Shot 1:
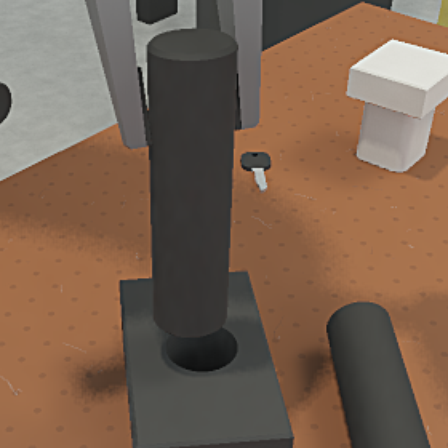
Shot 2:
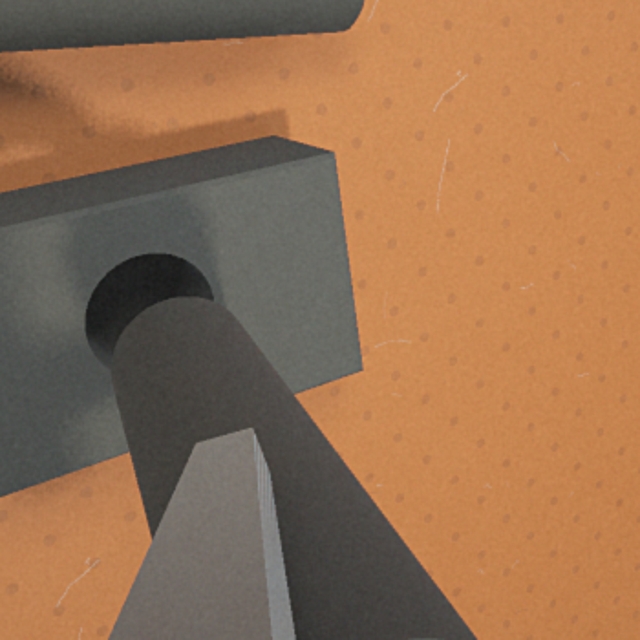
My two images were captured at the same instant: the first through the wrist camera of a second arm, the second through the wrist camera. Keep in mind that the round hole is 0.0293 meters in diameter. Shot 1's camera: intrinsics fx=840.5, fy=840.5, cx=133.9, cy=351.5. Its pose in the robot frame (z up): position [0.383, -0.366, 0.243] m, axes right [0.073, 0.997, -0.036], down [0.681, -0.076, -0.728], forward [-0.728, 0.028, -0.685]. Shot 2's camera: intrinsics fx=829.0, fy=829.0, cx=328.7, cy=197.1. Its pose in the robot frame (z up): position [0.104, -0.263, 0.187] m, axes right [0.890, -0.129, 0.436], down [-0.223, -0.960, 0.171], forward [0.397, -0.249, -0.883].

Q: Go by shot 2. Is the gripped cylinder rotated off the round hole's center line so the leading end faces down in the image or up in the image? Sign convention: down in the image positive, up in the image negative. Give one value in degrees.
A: 0

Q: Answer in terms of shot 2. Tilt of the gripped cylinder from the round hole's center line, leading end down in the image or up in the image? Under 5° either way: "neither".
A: neither

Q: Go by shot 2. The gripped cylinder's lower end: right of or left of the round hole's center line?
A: Right

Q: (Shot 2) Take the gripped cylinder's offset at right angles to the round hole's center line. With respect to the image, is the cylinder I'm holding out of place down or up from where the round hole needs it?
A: down

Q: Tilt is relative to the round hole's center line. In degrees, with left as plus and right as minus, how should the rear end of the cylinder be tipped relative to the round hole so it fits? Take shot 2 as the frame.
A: -6°

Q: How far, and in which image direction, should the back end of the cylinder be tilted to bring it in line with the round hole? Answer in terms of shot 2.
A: 6° to the right
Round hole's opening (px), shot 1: (201, 346)
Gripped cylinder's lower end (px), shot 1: (189, 318)
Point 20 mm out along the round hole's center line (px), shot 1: (202, 308)
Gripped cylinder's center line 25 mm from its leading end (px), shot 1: (190, 263)
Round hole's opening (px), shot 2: (152, 316)
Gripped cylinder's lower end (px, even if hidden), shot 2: (181, 361)
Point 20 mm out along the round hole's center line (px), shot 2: (176, 346)
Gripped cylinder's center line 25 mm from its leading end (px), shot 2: (205, 412)
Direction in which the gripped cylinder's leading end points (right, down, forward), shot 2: [-0.34, -0.18, 0.92]
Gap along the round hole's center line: 16.5 mm
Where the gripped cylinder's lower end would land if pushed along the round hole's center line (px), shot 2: (160, 335)
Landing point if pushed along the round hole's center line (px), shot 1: (189, 349)

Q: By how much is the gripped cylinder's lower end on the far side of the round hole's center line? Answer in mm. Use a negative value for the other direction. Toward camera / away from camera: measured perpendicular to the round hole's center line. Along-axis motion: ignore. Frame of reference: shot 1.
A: -1.8
